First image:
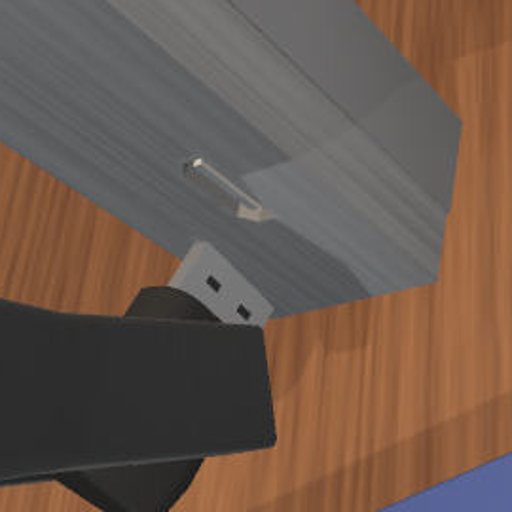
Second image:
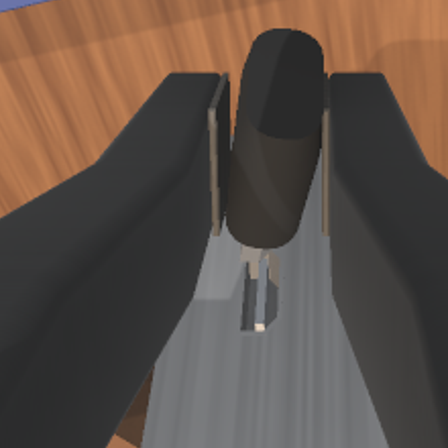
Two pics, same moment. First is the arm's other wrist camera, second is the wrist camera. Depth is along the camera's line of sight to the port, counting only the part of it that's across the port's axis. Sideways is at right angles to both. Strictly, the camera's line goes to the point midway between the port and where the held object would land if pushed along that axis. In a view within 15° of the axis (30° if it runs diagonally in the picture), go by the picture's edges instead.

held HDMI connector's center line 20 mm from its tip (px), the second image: (272, 148)

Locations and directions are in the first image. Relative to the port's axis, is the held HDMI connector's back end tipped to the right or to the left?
left

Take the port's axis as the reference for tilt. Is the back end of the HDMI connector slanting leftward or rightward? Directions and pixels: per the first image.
It slants leftward.

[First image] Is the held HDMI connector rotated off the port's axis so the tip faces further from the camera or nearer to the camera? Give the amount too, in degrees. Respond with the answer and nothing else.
further, 1°
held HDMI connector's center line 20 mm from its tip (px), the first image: (161, 393)
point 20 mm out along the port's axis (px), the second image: (255, 203)
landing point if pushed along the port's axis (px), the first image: (247, 208)
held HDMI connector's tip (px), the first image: (231, 275)
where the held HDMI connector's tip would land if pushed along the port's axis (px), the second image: (261, 263)

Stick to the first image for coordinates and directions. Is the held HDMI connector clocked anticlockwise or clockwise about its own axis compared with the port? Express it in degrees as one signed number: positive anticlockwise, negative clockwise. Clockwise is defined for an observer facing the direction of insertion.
0
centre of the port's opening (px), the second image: (261, 287)
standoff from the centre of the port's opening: 11.3 mm
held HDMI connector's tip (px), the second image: (258, 218)
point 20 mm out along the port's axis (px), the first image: (193, 316)
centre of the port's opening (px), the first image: (225, 192)

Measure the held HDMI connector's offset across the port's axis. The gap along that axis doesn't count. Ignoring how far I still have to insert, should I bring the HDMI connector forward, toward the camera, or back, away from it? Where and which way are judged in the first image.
I should bring it forward.

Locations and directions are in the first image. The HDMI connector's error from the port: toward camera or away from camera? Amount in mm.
Away from camera, 2.5 mm.

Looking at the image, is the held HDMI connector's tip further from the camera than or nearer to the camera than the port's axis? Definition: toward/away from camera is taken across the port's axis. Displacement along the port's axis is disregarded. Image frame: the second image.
further

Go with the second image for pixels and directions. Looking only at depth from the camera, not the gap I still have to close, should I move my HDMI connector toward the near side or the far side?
Toward the near side.
